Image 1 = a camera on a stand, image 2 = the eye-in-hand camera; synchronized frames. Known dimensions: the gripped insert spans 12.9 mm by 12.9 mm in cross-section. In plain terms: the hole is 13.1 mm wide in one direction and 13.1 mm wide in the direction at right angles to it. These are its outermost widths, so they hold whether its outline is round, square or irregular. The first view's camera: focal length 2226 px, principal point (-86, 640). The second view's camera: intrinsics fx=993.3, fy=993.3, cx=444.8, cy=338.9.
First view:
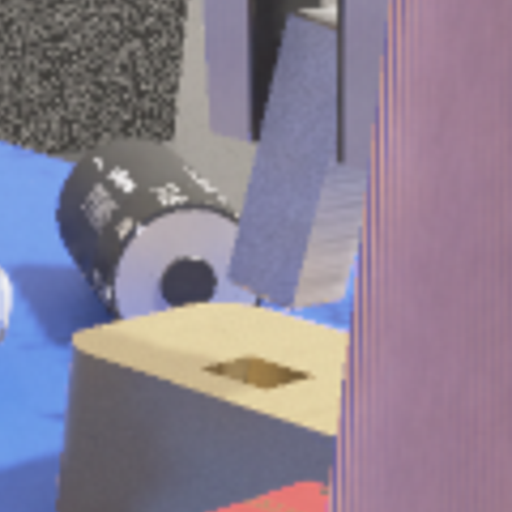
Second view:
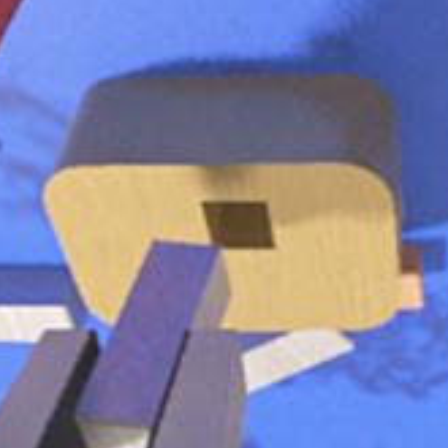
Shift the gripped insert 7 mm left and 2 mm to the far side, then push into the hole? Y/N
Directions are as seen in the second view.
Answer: No. That move goes the wrong way. Tilt the gripped insert's tail end 7° right and 3° to the near side, pivoting on its tip. Move the gripped insert 7 mm right and 2 mm to the far side. Then guide it straight in.
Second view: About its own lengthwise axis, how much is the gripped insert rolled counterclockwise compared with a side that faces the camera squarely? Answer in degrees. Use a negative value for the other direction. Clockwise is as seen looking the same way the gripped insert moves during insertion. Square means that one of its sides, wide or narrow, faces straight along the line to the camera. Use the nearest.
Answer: 25
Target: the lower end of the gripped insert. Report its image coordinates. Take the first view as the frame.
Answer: (284, 292)
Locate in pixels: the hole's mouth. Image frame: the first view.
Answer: (257, 372)
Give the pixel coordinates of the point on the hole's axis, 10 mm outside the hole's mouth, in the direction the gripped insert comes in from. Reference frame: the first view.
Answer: (265, 310)
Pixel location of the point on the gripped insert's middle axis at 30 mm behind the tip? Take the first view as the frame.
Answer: (332, 99)
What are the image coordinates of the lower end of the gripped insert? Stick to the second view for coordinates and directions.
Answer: (194, 264)
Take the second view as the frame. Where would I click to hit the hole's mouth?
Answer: (239, 226)
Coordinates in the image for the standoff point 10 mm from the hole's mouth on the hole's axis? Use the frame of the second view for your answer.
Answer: (232, 260)
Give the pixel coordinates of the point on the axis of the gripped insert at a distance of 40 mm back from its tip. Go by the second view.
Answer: (124, 438)
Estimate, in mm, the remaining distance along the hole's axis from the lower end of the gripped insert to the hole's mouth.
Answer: 15 mm
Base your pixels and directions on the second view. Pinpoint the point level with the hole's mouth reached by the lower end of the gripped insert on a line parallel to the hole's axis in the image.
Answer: (206, 211)
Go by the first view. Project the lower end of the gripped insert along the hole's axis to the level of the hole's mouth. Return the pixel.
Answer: (271, 386)
